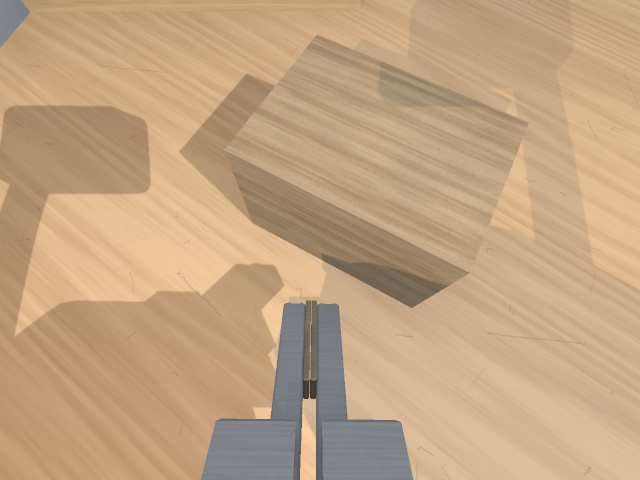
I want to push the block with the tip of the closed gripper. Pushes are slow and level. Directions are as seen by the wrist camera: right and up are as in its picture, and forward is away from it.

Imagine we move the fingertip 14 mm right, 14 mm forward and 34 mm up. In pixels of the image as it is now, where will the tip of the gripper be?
(349, 213)

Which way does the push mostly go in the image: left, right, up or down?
up

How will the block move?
It slides along with almost no turn.

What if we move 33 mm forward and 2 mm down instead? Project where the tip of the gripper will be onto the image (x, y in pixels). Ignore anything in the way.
(313, 299)
